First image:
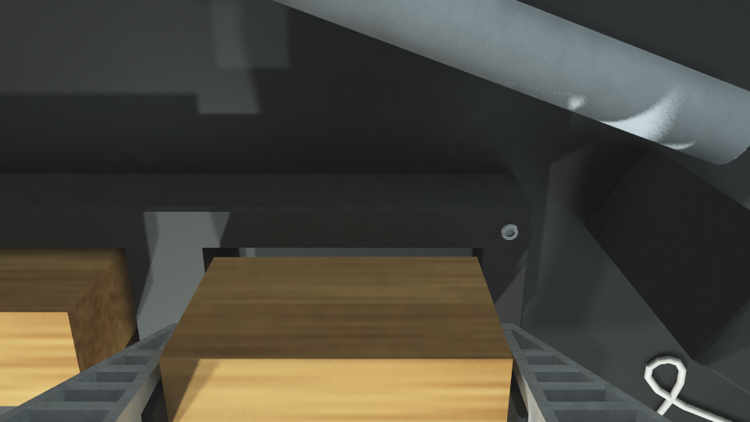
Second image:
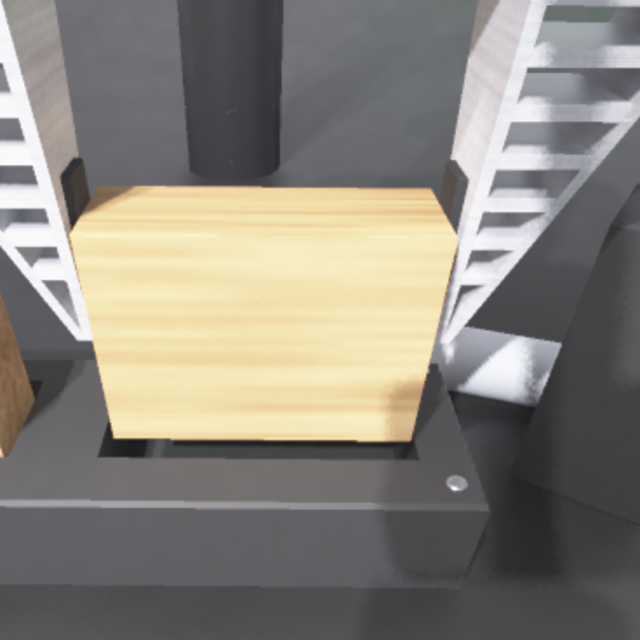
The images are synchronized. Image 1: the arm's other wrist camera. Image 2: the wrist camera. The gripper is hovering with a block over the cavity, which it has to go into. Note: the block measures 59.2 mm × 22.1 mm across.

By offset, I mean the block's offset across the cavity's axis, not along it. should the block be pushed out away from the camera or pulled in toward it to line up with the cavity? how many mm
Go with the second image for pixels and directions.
pulled in toward the camera, 1.1 mm
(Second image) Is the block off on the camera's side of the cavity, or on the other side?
the other side
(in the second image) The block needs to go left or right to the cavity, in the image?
Left
